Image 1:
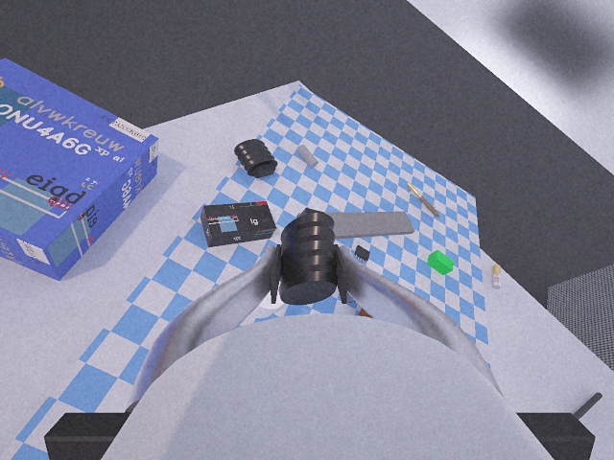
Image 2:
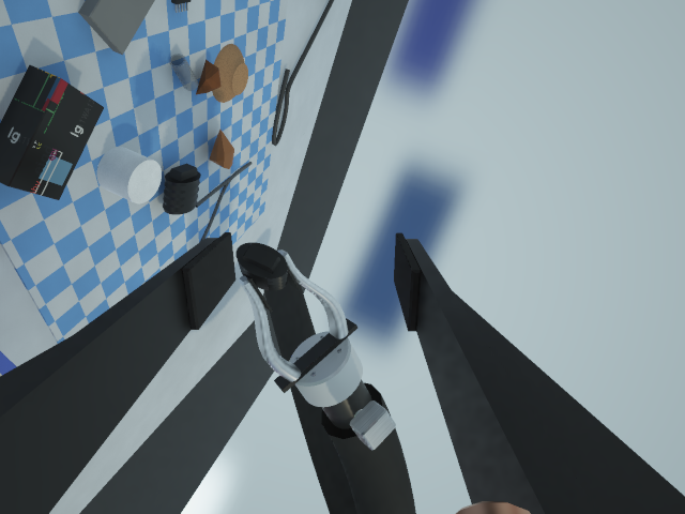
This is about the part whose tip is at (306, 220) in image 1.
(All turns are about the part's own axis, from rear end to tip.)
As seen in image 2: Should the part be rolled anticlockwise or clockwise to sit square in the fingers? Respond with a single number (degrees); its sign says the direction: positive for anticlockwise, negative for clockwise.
-24
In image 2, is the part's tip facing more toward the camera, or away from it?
toward
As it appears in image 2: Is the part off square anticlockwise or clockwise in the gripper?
anticlockwise
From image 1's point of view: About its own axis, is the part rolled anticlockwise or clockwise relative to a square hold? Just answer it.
clockwise
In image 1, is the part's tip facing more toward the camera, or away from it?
away
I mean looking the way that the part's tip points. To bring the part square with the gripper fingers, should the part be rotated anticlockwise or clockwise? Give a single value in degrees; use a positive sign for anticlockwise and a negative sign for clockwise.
24
